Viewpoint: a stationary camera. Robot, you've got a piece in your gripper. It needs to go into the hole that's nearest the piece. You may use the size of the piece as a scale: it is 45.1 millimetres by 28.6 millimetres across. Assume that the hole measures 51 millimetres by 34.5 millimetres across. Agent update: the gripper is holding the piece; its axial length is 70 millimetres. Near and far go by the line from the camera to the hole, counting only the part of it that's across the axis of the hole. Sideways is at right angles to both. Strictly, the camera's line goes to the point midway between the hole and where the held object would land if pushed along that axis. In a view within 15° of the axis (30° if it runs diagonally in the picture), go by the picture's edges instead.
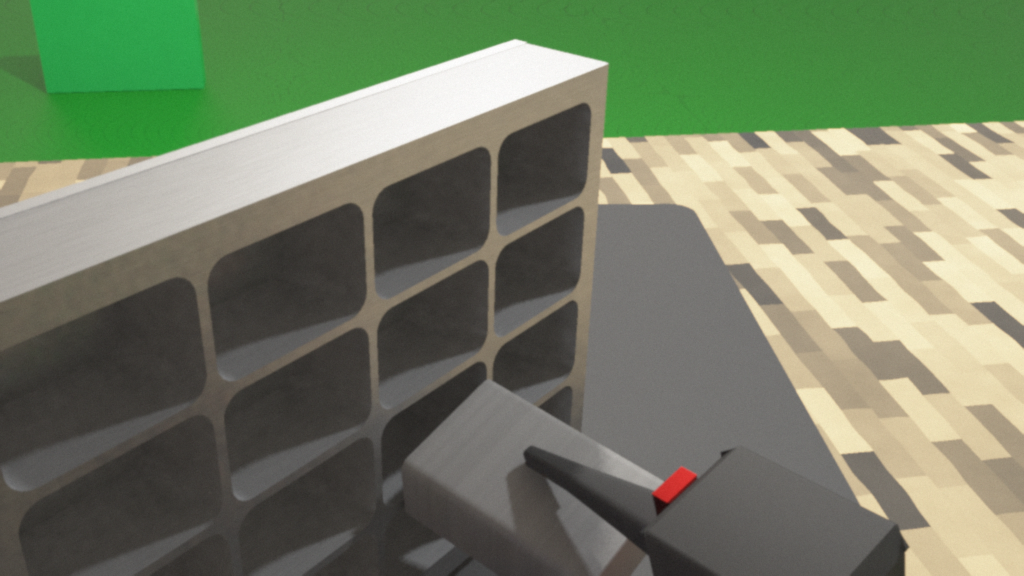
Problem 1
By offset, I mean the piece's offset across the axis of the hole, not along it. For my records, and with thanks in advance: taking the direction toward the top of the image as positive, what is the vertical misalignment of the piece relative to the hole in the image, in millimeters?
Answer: -2.0 mm
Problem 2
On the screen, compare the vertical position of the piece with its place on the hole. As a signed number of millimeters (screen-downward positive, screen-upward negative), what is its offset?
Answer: +2.0 mm
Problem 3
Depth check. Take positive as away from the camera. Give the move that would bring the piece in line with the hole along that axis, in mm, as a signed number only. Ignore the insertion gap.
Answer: -6.0
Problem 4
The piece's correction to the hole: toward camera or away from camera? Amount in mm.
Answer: Toward camera, 6.0 mm.
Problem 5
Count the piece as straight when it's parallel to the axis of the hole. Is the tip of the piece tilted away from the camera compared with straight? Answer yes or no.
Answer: no
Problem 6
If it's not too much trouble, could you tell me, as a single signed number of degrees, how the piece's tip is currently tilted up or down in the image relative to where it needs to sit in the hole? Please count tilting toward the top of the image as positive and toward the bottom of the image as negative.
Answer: +5°
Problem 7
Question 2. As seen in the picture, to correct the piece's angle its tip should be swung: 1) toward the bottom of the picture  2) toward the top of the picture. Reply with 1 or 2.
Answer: 1
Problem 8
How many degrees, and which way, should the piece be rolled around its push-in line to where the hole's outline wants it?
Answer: 14° clockwise.
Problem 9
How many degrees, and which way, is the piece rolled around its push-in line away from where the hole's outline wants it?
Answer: 14° counterclockwise.
